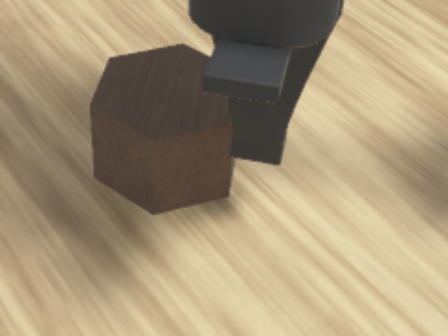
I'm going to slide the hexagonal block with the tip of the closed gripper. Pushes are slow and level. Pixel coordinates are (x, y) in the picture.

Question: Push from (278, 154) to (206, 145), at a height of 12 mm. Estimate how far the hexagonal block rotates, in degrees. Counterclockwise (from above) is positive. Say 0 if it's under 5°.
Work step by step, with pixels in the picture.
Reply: In the picture, it goes mostly left.
The center of mass is at (168, 126). Projected to the push's height, it's at (168, 140).
The push's line passes through the center of mass.
Pushing left, through the center of mass, slides it with almost no turn.
Answer: 0
